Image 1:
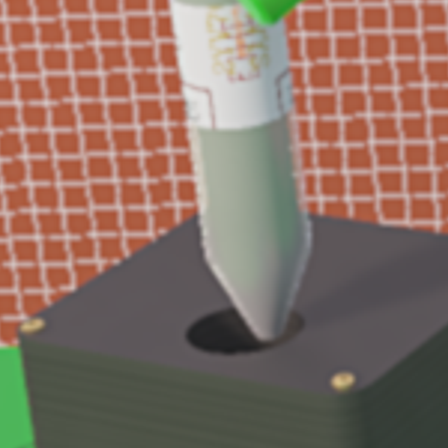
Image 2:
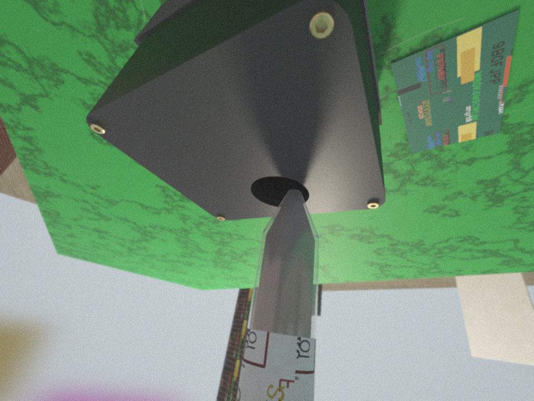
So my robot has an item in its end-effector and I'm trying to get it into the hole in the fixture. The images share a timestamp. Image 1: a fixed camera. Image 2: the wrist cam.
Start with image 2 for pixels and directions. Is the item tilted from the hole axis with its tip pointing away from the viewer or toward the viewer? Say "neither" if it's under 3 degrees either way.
neither
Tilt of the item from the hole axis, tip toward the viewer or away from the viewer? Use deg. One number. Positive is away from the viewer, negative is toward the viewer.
-1
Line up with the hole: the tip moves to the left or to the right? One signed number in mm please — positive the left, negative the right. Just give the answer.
6.9
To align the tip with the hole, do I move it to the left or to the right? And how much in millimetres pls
left, 6.9 mm
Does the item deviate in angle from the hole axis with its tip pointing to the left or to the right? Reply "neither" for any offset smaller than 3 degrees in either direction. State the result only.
neither
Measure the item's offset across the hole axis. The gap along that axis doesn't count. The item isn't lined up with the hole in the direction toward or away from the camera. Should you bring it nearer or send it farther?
Farther
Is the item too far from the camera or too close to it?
Too close to the camera, by 3.0 mm.
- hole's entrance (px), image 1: (245, 329)
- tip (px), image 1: (270, 333)
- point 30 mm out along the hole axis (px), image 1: (230, 212)
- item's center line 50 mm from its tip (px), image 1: (244, 138)
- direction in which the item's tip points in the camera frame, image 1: [0.06, 0.92, 0.39]
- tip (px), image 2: (294, 192)
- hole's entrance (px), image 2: (279, 193)
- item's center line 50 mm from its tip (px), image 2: (283, 310)
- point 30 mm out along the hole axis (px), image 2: (269, 254)
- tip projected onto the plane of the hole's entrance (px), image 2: (294, 192)
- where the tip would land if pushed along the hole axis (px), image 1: (270, 334)
